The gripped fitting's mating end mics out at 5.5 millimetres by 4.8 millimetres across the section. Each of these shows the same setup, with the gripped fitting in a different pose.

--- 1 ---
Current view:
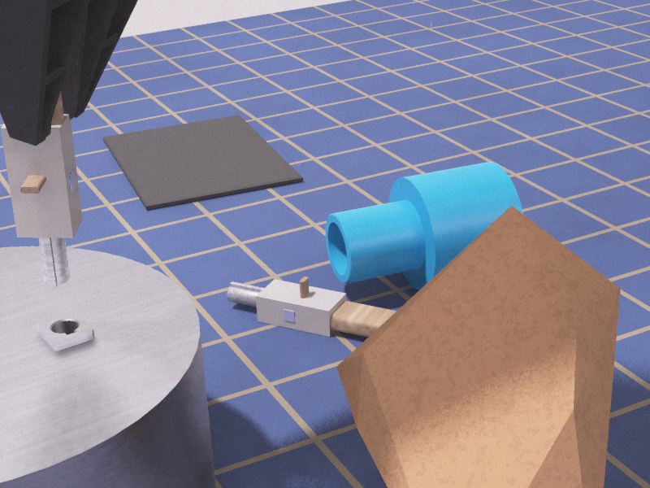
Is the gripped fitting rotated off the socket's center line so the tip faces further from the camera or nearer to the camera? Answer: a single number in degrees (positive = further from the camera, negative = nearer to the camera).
2
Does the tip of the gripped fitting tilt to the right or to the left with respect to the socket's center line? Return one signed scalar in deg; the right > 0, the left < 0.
-1
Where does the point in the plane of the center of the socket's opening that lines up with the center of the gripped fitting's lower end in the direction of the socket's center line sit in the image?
[64, 325]

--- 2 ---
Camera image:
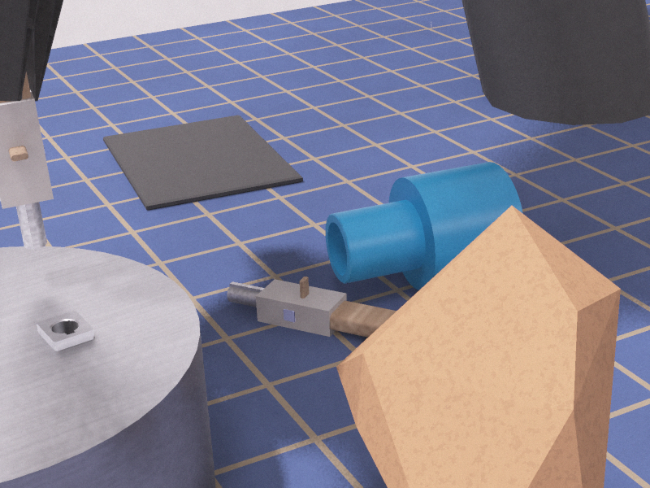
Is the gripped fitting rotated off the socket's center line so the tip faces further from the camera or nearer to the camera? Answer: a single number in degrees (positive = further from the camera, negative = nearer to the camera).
-1
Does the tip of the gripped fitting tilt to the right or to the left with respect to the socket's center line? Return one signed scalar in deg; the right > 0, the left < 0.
2
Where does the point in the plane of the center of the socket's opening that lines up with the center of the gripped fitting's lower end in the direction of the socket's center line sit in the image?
[40, 270]

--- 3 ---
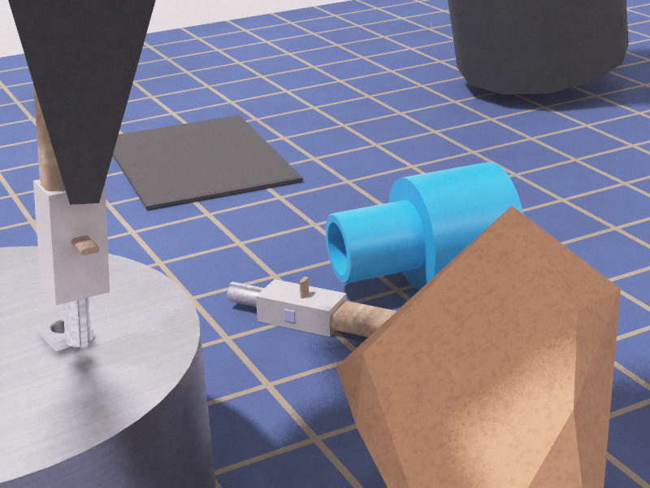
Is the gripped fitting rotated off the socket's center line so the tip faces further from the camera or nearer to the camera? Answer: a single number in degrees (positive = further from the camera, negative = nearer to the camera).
2
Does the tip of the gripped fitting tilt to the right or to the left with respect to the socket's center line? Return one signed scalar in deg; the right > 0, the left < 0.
-5
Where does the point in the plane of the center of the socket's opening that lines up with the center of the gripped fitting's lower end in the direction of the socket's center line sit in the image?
[78, 343]

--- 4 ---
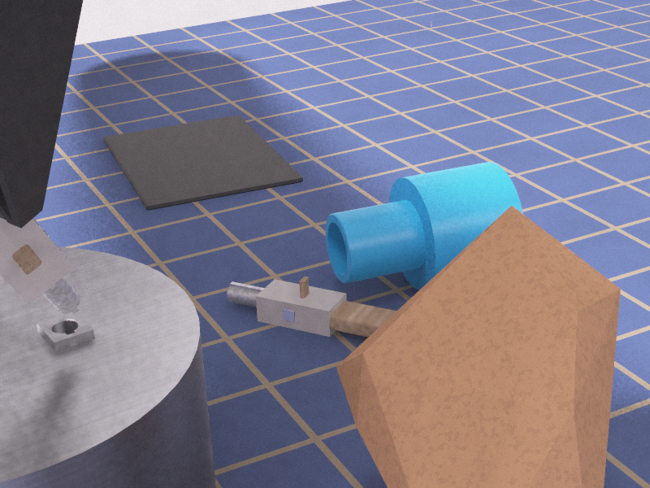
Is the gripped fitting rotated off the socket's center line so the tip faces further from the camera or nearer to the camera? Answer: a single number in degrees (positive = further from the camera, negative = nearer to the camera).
27
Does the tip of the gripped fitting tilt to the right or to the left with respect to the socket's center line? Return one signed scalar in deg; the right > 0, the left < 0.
21
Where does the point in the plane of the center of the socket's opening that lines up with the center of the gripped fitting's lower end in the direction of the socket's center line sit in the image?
[73, 331]

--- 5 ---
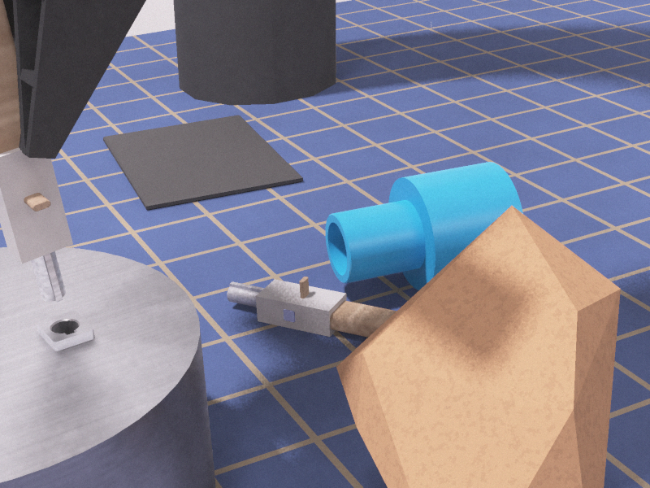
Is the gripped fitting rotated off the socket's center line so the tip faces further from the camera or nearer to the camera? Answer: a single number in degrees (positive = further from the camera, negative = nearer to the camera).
2
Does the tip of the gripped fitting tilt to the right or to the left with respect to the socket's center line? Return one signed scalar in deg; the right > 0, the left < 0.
5
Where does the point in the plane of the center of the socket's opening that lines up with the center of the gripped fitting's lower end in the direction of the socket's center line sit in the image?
[57, 316]

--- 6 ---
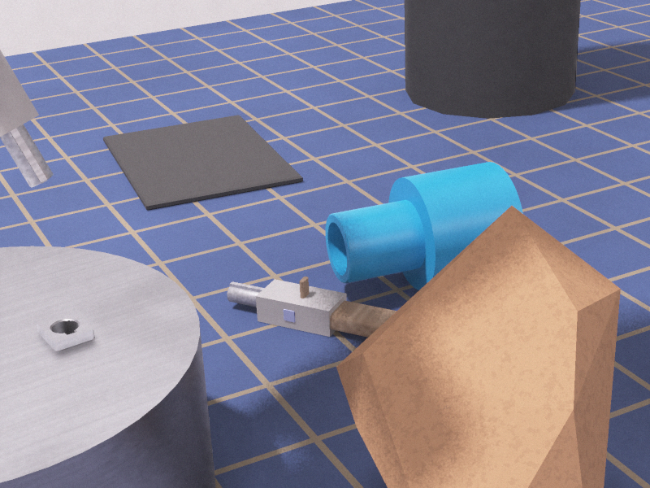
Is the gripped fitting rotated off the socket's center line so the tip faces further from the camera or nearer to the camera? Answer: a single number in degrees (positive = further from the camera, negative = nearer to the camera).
-13
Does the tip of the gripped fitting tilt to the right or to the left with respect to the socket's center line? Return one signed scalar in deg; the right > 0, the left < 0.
22
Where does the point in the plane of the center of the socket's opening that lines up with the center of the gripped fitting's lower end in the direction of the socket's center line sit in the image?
[65, 325]

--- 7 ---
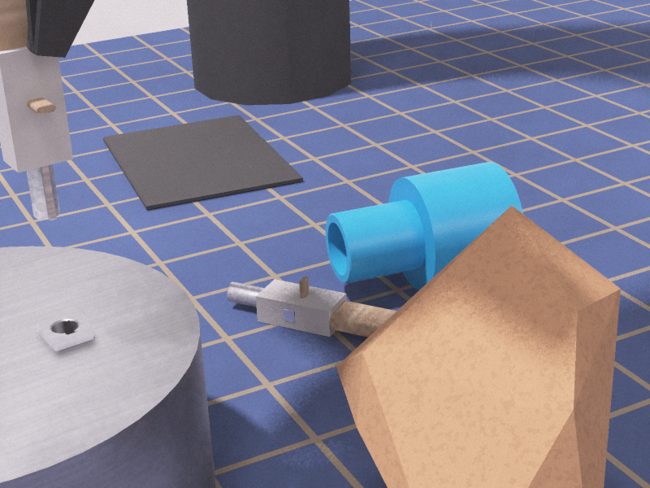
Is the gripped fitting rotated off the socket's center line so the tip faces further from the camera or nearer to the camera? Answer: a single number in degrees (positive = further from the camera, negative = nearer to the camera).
0
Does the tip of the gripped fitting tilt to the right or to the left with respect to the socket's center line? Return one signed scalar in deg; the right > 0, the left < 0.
0
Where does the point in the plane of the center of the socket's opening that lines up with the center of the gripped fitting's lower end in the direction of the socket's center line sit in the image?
[64, 325]

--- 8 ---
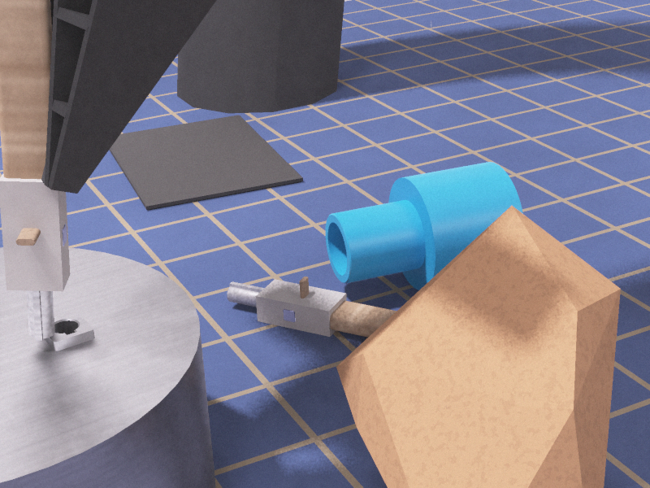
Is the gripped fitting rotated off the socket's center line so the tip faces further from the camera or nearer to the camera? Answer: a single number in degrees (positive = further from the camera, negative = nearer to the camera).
-1
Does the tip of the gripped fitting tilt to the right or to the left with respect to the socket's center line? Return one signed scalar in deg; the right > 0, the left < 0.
-5
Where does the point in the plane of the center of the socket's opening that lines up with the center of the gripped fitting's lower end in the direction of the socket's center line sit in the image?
[42, 334]
